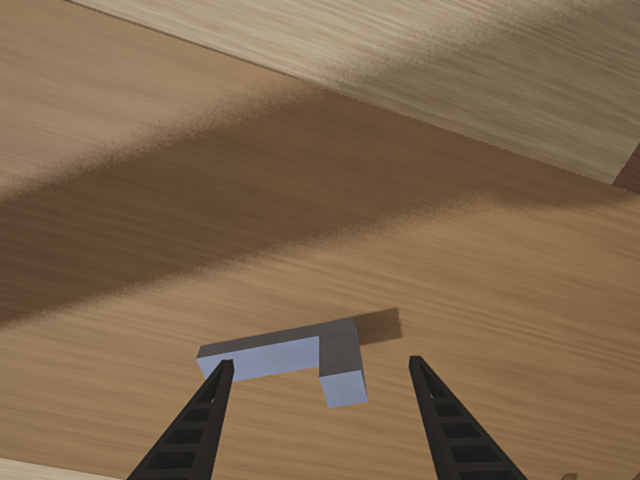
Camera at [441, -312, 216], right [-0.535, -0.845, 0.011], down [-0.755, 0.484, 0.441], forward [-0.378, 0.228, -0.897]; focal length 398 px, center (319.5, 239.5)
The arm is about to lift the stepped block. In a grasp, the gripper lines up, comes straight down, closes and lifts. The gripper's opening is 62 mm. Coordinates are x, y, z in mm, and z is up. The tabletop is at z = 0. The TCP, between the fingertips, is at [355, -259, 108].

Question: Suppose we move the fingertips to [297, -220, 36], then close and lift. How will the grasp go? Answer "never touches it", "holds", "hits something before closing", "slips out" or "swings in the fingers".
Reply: holds

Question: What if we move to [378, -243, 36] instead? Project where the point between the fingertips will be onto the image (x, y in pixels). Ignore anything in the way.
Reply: [268, 243]

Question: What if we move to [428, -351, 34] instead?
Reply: [414, 16]

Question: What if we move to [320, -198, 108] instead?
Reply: [242, 474]

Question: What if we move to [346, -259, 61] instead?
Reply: [330, 302]
